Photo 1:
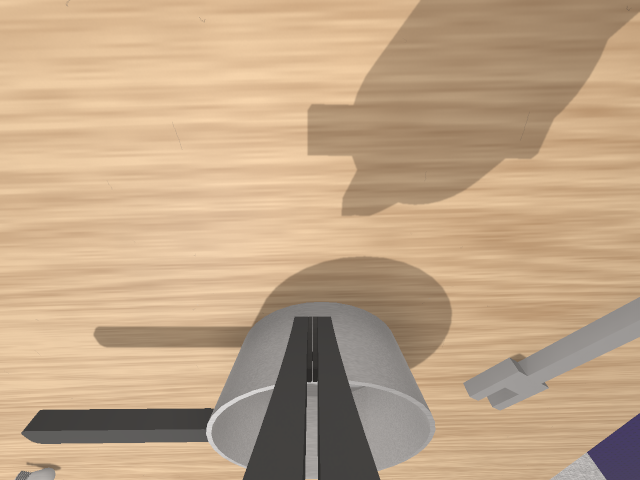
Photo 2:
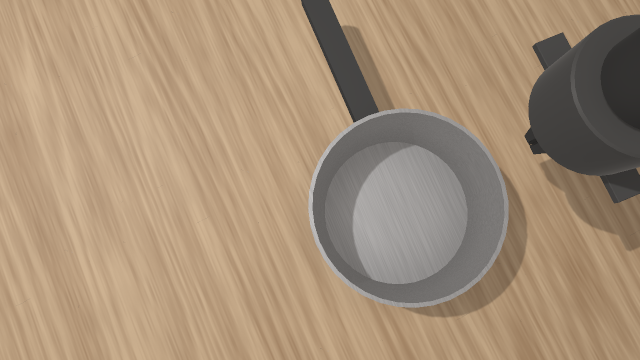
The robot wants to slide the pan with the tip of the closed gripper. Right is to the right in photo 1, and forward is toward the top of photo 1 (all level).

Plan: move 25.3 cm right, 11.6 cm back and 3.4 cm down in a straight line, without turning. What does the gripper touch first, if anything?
Nothing
